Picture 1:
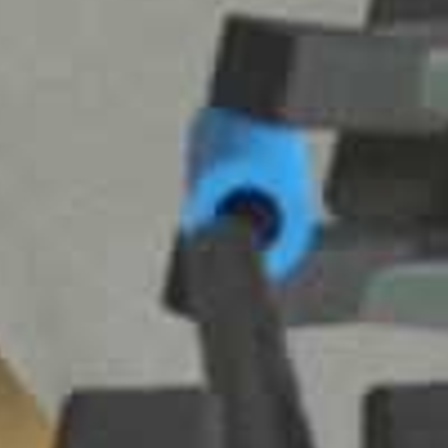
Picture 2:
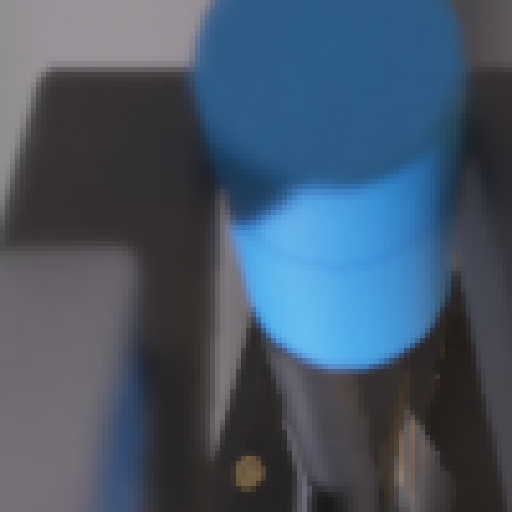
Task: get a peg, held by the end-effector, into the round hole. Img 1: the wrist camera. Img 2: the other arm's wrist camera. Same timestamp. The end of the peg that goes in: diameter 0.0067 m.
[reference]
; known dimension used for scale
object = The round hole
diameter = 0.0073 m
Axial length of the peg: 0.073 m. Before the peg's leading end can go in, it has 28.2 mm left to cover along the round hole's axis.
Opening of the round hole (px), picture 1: [247, 221]
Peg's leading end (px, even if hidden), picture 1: [222, 249]
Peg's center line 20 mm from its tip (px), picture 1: [239, 329]
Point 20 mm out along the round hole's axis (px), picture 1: [251, 277]
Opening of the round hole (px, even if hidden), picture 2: [348, 267]
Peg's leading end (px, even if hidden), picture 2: [302, 316]
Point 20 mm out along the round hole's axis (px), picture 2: [354, 339]
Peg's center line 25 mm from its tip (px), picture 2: [323, 404]
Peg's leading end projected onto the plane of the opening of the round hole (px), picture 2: [282, 210]
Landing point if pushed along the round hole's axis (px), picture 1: [220, 173]
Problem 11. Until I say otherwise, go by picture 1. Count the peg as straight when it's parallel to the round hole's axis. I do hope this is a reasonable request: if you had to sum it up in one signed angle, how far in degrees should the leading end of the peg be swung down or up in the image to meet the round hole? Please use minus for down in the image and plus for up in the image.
-3°
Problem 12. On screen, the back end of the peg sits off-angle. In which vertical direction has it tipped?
Down
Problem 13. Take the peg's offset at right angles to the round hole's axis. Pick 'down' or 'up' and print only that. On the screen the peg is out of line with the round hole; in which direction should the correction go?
down
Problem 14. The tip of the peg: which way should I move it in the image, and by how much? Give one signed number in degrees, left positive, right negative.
-4°
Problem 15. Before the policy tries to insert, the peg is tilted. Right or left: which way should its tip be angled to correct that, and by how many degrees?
Right, 4 degrees
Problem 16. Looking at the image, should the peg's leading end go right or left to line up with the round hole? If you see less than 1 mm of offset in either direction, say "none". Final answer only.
Right
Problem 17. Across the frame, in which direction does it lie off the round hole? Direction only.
left
